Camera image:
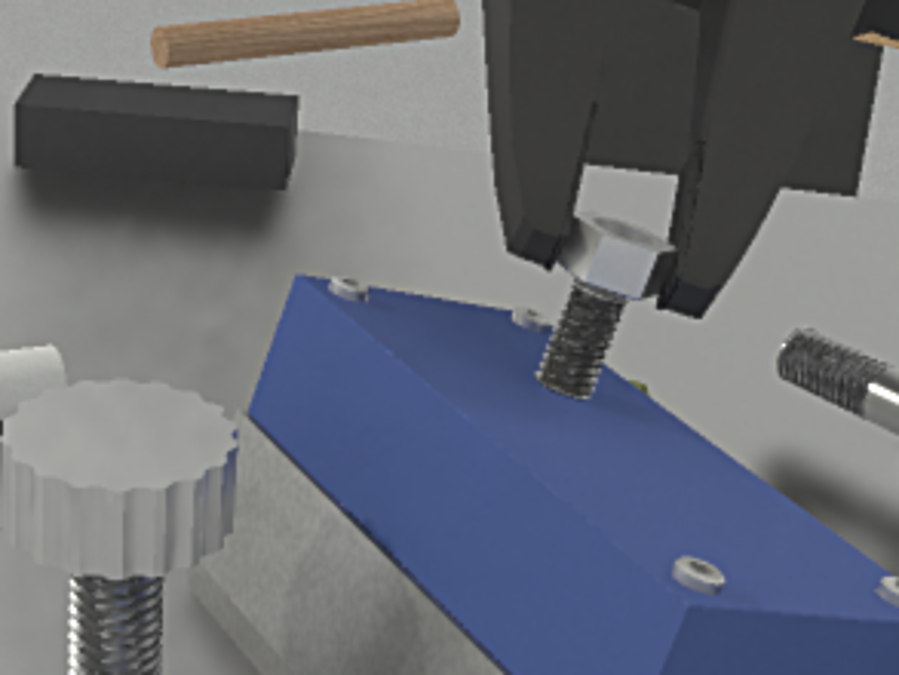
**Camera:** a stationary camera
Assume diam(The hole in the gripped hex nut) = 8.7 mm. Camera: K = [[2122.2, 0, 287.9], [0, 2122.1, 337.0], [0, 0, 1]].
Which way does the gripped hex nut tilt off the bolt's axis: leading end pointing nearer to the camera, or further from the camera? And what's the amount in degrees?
0°
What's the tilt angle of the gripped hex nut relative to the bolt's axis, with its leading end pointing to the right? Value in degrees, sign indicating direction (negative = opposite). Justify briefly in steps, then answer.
Leading end at (605, 279)
10 mm back along its center line: (633, 208)
If it were straight, that would be at (633, 208)
The difference has a component of 0.1 px to the right
At about 7.85 px/mm, that's 0.1 / 7.85 = 0.0 mm
Its tail end leans asin(0.0 / 10) = 0° that way
Answer: 0
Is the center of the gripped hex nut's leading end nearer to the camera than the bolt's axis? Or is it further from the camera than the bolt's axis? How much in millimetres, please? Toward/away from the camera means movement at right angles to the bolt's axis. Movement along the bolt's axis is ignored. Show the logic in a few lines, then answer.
Leading end at (605, 279), bolt at (601, 287)
Gap along the axis ≈ 1.2 mm
Pushed straight on, it lands at (601, 288)
Its miss has a component of 0.2 px nearer to the camera
Scale that way ≈ 1.64 px/mm
Offset = 0.2 / 1.64 = 0.1 mm
Answer: 0.1 mm nearer
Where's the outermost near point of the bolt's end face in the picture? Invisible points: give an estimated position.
(599, 293)
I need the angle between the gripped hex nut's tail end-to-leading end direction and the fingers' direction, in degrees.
57
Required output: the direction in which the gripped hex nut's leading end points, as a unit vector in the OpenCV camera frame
[-0.32, 0.90, 0.28]
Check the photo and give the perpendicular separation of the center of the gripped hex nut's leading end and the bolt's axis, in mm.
0.1
